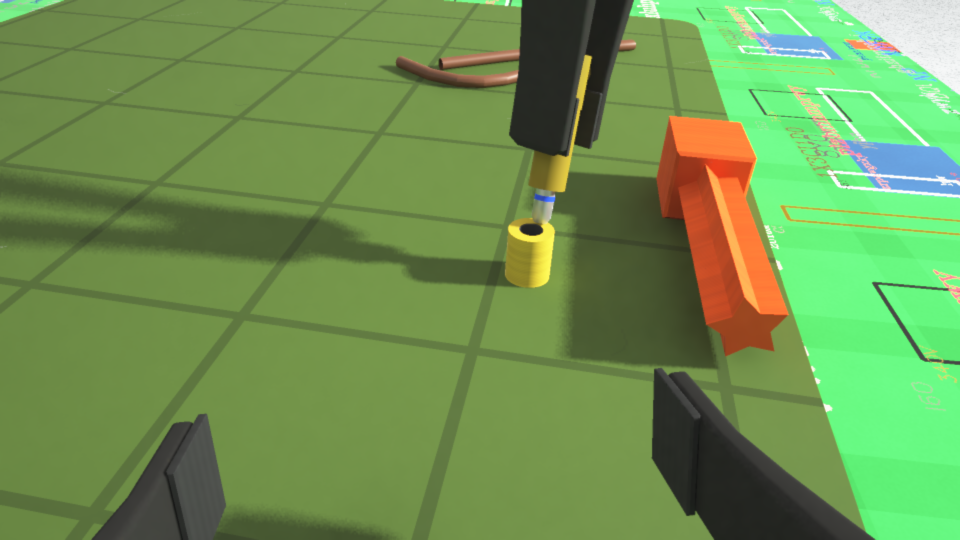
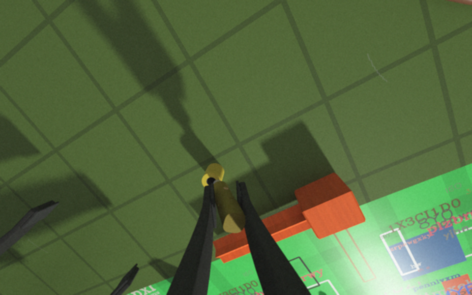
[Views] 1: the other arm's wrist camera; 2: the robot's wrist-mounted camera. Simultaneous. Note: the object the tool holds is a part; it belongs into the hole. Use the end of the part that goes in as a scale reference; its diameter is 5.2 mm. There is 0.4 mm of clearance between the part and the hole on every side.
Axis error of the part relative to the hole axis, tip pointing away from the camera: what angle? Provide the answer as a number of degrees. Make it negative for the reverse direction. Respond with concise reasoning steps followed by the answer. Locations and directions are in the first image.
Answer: If it were straight, the part would be seen about 60° from end-on
It's seen about 80° from end-on
Its rear end leans 80 - 60 = 20° away from the camera, so its tip points toward the camera
Final answer: -20
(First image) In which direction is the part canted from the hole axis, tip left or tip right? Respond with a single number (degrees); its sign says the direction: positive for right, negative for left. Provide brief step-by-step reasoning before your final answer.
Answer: Tip at (540, 222)
10 mm back along its center line: (547, 184)
If it were straight, that would be at (543, 188)
The difference has a component of 3.1 px right
At about 3.91 px/mm, that's 3.1 / 3.91 = 0.8 mm
Its rear end leans asin(0.8 / 10) = 5° that way, so its tip points left
Final answer: -5
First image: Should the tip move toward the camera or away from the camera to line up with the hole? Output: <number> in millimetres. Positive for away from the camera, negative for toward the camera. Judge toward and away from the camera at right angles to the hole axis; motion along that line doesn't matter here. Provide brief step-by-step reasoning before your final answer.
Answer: The first image: tip at (540, 222), hole at (531, 229)
The second image: tip at (217, 182), hole at (211, 181)
Let g be the gap along the axis, d the offset away from the first image's camera, and s the offset to the right in the first image
s ≈ 2.1 mm
In the first image it looks 2.1 mm out along the axis: 0.86 g + 0.51 d = 2.1
In the second image it looks -0.6 mm out along the axis: 0.52 g - 0.69 d + 0.51 s = -0.6
Solving: g = 0.7 mm, d = 2.9 mm
Final answer: -2.9
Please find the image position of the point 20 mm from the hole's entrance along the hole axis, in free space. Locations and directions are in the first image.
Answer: (538, 159)
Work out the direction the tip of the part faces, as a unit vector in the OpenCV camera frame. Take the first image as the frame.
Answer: [-0.15, 0.95, 0.27]
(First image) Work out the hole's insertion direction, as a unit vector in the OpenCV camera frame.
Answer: [-0.04, 0.82, 0.57]
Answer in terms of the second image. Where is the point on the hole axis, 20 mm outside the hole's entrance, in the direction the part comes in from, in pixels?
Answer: (204, 200)
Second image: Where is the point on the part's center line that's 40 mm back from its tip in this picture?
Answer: (233, 219)
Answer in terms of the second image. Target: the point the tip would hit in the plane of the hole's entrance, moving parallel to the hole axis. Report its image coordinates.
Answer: (217, 182)
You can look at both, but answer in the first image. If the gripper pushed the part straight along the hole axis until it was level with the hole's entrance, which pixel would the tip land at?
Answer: (539, 224)
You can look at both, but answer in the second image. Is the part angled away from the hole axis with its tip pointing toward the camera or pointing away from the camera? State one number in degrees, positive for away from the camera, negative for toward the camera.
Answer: 13
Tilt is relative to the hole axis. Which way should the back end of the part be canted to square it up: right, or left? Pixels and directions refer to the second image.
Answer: It should be canted left.
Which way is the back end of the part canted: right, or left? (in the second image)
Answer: It's canted right.
